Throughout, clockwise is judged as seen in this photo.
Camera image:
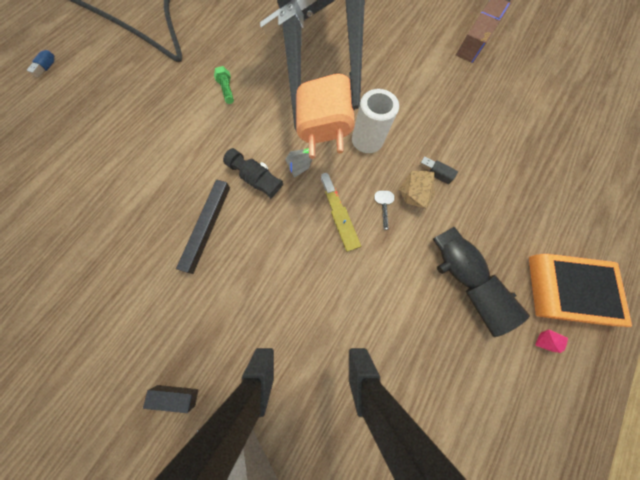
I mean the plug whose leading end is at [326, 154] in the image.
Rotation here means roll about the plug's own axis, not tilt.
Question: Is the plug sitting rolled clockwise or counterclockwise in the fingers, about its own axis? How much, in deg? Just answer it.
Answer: Clockwise, 12 deg
